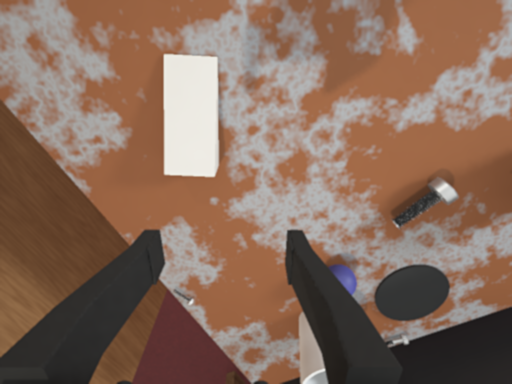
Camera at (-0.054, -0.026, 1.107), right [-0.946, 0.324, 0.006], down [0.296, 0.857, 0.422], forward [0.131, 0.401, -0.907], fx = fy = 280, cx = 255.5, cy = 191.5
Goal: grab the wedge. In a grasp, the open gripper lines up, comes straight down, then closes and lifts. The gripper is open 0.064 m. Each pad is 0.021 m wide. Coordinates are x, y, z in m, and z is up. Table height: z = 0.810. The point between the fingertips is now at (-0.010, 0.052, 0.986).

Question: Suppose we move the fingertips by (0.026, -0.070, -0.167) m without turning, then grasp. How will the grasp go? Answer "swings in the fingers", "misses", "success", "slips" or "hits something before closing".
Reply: success

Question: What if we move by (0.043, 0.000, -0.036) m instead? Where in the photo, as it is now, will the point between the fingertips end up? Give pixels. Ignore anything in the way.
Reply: (168, 232)

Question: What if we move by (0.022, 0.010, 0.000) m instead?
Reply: (194, 271)

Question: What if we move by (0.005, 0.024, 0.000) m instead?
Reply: (232, 282)

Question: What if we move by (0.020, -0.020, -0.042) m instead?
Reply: (189, 191)

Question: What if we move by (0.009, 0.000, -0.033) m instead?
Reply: (216, 219)

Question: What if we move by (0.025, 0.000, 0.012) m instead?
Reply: (174, 275)

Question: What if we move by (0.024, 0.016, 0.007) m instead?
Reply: (191, 290)

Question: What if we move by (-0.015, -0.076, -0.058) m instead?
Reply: (210, 81)
